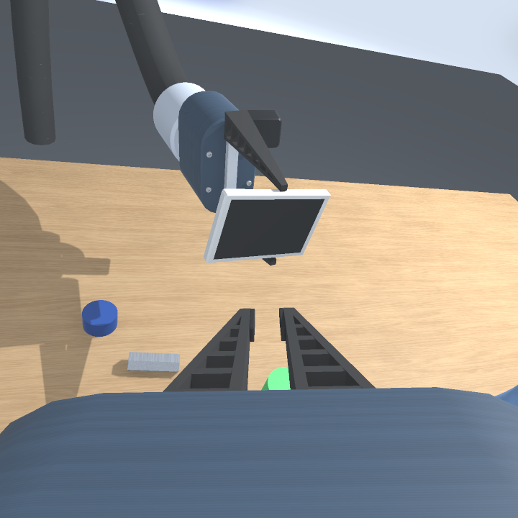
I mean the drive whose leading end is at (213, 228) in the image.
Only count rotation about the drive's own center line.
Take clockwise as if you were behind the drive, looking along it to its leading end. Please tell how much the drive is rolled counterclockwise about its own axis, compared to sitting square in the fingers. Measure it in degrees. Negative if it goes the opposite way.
+5
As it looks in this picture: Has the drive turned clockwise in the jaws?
Yes
